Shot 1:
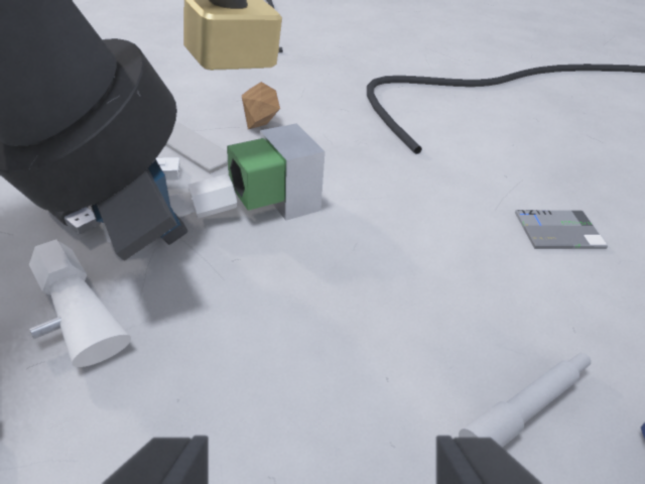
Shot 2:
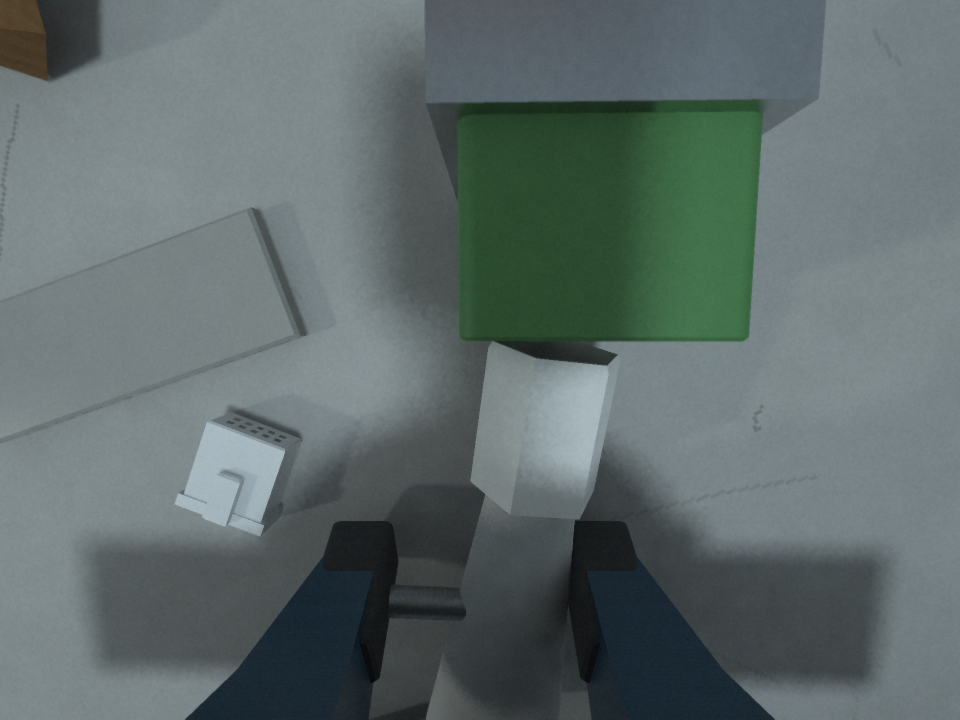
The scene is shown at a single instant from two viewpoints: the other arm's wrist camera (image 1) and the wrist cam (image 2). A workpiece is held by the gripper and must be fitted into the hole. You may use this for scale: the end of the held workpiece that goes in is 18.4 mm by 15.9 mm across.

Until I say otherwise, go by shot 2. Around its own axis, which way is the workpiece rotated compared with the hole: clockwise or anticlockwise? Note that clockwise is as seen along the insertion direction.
clockwise

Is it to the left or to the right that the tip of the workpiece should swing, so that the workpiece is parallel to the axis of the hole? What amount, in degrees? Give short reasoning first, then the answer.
Tip at [556, 347]
50 mm back along its center line: [504, 650]
If it were straight, that would be at [550, 688]
The difference has a component of 48.9 px to the left
At about 6.59 px/mm, that's 48.9 / 6.59 = 7.4 mm
Its back end leans asin(7.4 / 50) = 9° that way, so its tip points to the right
Answer: left, 9°

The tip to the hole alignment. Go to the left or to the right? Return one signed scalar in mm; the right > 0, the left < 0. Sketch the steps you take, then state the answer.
Tip at [556, 347], hole at [580, 334]
Gap along the axis ≈ 2.3 mm
Pushed straight in, it lands at [556, 331]
Its miss has a component of 23.9 px to the left
Scale that way ≈ 8.11 px/mm
Offset = 23.9 / 8.11 = 2.9 mm
Answer: 2.9

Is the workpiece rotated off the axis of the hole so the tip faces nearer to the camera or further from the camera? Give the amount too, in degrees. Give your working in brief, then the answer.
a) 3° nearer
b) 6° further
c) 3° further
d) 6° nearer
Tip at [556, 347]
50 mm back along its center line: [504, 650]
If it were straight, that would be at [550, 688]
The difference has a component of 26.0 px further from the camera
At about 4.94 px/mm, that's 26.0 / 4.94 = 5.3 mm
Its back end leans asin(5.3 / 50) = 6° that way, so its tip points nearer to the camera
Answer: d

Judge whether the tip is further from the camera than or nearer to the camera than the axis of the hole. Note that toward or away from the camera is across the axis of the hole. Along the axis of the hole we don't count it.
further

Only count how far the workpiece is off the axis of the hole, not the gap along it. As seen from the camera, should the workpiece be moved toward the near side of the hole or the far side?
near
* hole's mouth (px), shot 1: [237, 177]
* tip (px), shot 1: [232, 190]
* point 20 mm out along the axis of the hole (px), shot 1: [198, 187]
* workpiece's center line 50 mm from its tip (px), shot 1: [134, 217]
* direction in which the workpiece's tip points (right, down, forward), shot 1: [0.93, -0.29, 0.23]
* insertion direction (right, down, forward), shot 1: [0.88, -0.27, 0.40]
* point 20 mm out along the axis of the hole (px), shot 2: [576, 499]
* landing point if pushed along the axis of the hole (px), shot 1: [236, 189]
